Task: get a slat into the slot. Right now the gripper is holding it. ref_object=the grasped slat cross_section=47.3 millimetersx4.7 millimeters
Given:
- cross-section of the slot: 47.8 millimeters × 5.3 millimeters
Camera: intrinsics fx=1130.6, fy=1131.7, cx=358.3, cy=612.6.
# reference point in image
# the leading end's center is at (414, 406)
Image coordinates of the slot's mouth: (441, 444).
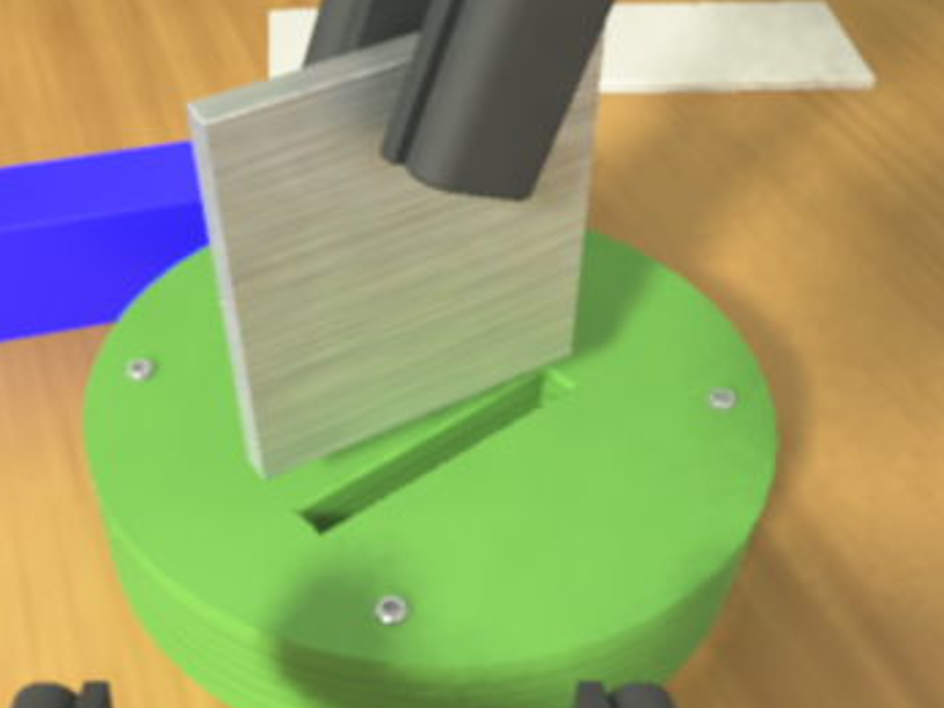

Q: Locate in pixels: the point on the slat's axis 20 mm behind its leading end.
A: (411, 277)
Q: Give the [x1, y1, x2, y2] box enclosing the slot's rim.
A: [298, 368, 570, 531]
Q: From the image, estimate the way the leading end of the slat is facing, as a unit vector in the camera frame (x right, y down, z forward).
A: [0.06, 0.63, 0.77]
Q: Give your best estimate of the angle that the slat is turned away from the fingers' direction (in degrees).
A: 28
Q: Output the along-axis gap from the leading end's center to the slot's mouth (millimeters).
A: 11.5
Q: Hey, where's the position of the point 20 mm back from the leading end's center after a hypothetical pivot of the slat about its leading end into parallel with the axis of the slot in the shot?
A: (421, 279)
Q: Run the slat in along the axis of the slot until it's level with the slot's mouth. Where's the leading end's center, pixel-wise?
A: (411, 467)
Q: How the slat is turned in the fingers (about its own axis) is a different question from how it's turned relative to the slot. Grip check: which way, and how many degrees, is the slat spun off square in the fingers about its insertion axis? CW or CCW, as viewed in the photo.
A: CW 10°
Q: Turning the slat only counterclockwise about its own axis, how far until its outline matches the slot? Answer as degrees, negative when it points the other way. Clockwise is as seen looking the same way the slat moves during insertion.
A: 10
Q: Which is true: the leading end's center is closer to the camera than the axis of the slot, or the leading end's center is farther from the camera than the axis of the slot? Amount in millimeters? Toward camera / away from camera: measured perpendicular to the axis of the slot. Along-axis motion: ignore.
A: 5.2 mm closer
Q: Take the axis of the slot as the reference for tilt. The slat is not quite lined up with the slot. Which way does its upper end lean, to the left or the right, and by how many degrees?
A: To the left, 3°
